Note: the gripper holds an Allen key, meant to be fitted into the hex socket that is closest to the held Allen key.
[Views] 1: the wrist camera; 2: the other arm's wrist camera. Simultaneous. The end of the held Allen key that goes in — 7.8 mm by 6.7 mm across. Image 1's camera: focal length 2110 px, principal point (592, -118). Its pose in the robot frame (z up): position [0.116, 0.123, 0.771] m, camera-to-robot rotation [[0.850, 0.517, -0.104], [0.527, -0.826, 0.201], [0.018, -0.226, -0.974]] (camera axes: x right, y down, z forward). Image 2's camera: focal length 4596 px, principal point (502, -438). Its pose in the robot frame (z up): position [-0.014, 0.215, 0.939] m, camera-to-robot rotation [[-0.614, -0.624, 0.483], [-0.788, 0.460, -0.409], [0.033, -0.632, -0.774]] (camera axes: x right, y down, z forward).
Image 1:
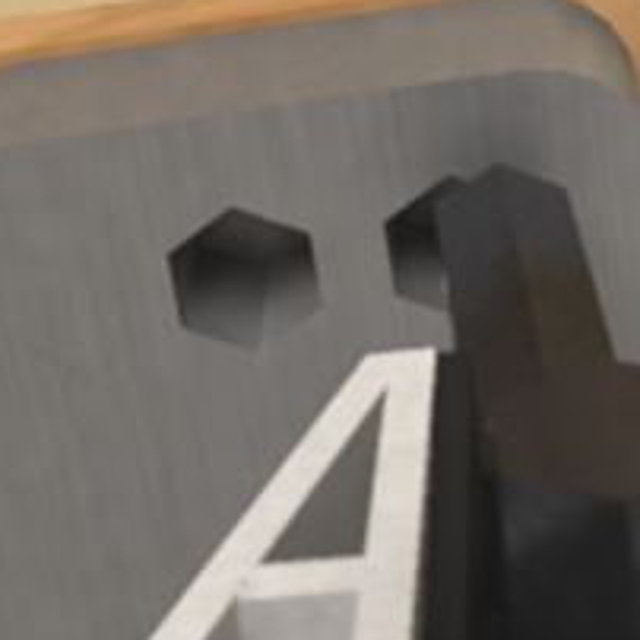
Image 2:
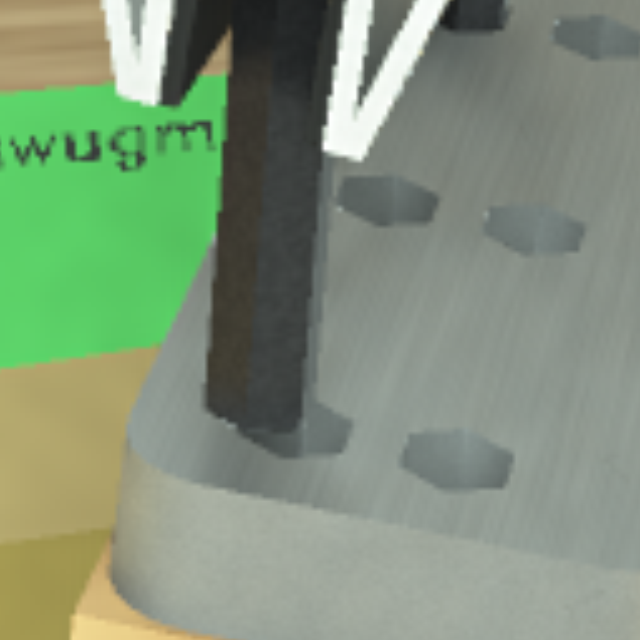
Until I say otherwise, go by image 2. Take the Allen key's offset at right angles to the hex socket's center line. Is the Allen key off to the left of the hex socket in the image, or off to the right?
It's off to the left.
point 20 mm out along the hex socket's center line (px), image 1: (474, 466)
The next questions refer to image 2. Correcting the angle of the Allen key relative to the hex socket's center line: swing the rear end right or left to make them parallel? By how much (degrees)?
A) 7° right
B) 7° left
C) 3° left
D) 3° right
D
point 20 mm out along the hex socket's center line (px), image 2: (331, 166)
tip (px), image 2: (259, 409)
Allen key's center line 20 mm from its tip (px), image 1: (549, 441)
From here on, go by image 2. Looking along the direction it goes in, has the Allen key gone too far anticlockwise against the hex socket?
No
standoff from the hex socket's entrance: 0.19 cm
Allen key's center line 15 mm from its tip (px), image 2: (274, 211)
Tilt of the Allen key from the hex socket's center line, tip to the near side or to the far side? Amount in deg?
0°
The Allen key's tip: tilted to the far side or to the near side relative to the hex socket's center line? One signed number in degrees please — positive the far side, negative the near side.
0
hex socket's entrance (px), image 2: (295, 427)
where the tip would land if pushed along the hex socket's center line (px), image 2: (255, 433)
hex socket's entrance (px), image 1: (460, 248)
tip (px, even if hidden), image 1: (502, 227)
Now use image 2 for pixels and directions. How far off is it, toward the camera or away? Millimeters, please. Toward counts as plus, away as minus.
+1.4 mm
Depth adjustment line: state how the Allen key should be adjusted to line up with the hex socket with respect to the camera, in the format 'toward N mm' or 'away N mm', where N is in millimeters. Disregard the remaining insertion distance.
away 1.4 mm
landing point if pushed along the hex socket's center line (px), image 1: (501, 211)
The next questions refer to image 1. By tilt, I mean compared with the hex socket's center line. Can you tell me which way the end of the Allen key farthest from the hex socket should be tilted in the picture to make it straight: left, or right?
Left
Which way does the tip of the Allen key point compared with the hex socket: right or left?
Left
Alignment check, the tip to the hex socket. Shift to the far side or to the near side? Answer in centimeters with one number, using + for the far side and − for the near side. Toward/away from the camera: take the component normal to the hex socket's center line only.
+0.19
